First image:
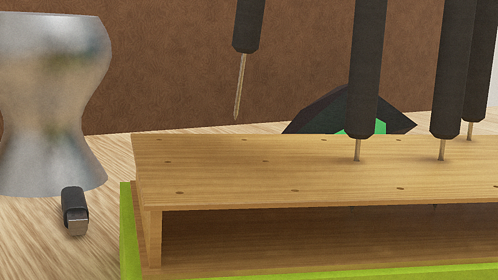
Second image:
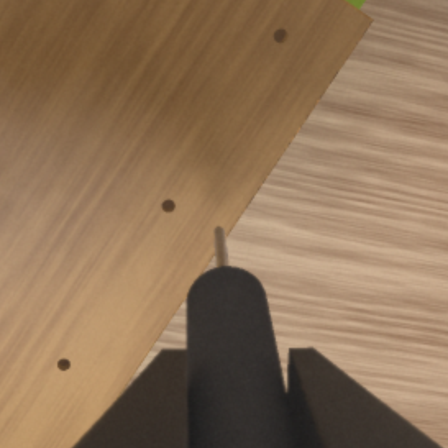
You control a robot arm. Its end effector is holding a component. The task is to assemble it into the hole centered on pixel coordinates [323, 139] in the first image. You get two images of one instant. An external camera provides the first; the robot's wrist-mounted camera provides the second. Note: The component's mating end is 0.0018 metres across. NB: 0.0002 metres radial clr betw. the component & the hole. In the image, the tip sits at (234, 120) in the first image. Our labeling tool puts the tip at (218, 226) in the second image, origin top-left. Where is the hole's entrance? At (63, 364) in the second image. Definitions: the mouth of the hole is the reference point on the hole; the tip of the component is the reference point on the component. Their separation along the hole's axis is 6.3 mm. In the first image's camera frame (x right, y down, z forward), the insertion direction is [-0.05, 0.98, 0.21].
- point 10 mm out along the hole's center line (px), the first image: (325, 115)
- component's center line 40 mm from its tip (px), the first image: (249, 18)
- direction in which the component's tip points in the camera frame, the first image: [-0.14, 0.94, 0.30]
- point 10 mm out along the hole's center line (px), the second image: (64, 394)
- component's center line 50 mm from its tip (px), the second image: (235, 384)
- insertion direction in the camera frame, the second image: [-0.13, -0.28, 0.95]
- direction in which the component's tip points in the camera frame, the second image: [-0.01, -0.27, 0.96]
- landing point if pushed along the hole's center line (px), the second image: (212, 213)
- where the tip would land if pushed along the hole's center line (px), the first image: (234, 136)
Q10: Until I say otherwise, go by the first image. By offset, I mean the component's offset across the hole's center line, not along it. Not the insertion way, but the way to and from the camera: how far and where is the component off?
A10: 4 mm too close to the camera
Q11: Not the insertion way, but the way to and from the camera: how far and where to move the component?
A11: 4 mm farther from the camera
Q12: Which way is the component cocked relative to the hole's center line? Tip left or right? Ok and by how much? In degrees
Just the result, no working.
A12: left, 5 degrees
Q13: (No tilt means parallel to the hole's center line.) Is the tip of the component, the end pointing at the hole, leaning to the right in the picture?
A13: No
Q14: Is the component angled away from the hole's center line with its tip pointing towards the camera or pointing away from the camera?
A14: away
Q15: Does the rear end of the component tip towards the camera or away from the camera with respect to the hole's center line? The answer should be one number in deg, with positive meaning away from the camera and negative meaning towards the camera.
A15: -5
